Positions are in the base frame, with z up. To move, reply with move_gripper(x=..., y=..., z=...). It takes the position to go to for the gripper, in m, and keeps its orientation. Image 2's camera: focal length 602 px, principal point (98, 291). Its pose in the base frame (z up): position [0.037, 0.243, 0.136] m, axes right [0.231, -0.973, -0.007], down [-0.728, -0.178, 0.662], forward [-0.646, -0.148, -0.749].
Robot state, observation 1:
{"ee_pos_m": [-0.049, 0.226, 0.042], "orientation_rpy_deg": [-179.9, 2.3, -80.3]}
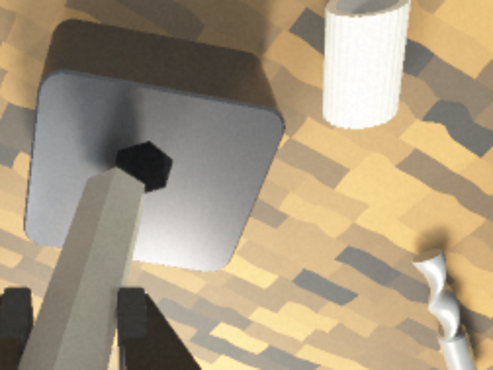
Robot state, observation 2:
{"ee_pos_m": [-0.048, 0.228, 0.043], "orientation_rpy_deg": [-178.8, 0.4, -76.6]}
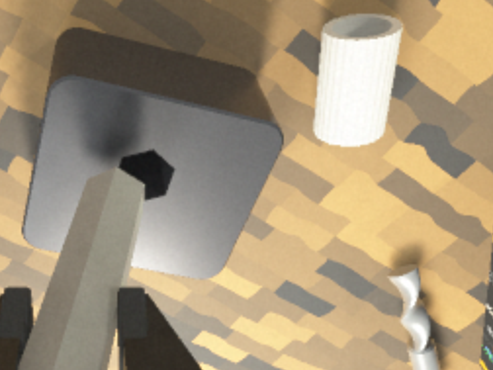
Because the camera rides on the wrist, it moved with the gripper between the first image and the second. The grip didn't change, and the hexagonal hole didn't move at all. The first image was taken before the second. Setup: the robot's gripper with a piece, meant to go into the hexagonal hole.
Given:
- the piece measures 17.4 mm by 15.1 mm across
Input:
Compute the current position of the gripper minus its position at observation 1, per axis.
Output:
[0.001, 0.002, 0.001]
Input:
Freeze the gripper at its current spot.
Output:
move_gripper(x=-0.048, y=0.228, z=0.043)
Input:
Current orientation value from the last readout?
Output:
[-178.8, 0.4, -76.6]
